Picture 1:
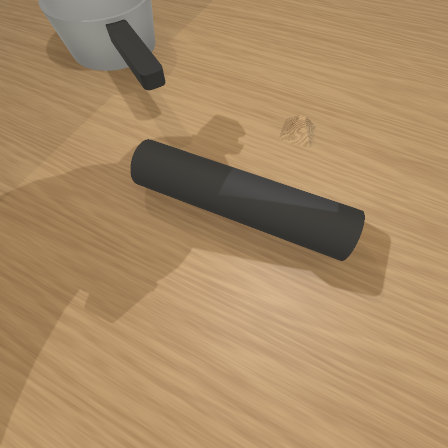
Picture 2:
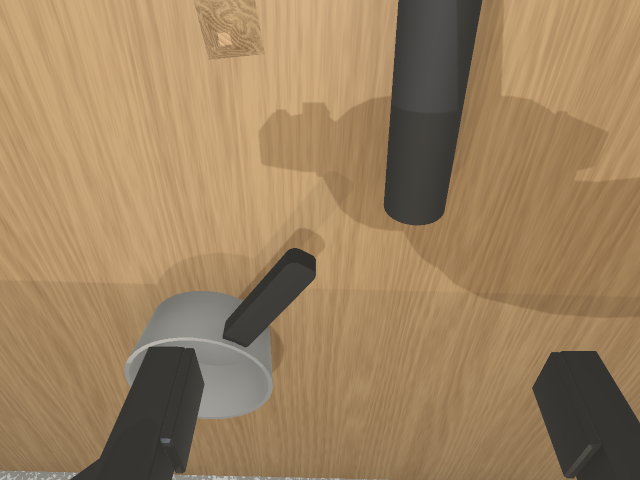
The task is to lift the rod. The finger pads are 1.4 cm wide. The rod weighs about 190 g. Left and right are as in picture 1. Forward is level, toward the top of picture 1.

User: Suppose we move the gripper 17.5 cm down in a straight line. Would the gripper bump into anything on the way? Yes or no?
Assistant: Yes
